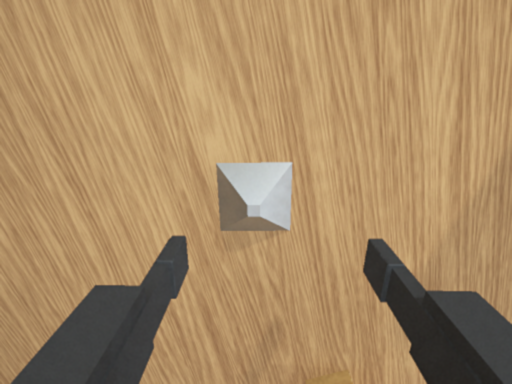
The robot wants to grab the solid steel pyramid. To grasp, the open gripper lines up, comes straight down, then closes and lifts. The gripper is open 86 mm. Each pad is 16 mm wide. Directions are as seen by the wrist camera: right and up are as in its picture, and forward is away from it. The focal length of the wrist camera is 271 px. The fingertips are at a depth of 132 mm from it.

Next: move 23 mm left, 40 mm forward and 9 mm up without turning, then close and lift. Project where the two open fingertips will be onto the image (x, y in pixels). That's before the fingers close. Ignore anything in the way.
(167, 224) and (302, 226)

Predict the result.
It slips out of the fingers as they lift.
